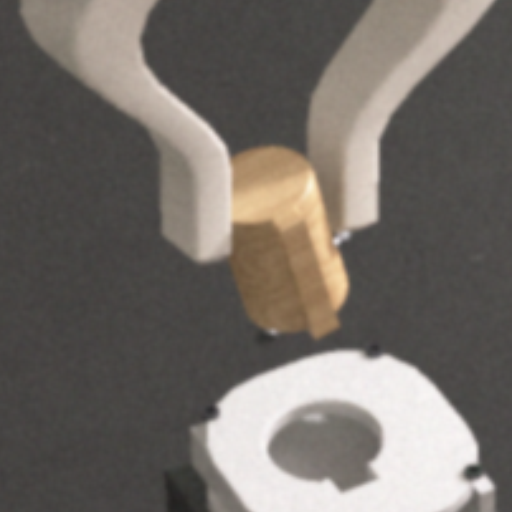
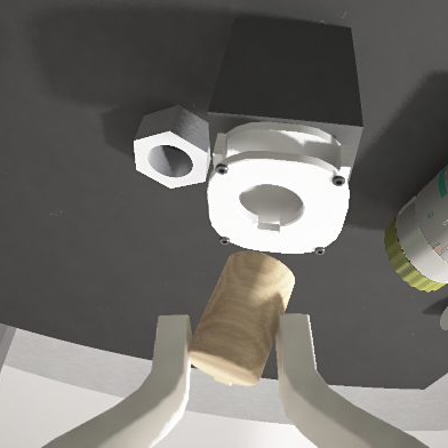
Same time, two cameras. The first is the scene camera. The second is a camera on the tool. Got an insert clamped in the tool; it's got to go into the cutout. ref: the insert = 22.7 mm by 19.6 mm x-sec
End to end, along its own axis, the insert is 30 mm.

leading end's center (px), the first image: [296, 294]
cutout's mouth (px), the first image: [323, 439]
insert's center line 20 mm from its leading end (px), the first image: [272, 222]
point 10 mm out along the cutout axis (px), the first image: [322, 401]
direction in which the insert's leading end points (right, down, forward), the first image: [0.13, 0.70, 0.70]
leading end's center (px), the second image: [261, 271]
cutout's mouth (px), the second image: [269, 207]
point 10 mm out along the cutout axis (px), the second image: [266, 231]
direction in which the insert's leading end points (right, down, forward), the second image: [0.37, -0.70, 0.62]
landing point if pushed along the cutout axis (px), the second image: [271, 188]
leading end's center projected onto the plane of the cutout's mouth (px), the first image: [300, 410]
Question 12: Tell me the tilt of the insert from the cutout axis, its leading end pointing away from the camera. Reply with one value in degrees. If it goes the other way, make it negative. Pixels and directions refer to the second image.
0
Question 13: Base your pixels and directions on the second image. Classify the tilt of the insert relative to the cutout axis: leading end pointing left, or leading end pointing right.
right
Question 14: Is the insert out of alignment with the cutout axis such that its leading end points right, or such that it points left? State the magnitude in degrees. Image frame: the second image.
12° right
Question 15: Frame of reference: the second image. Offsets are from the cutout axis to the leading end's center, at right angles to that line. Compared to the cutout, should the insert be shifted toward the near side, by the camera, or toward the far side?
Toward the far side, 9.5 mm.
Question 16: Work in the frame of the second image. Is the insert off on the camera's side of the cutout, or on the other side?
the camera's side
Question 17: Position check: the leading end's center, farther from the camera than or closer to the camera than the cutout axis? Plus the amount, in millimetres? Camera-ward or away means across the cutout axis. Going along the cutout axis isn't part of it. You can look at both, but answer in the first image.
8.5 mm farther
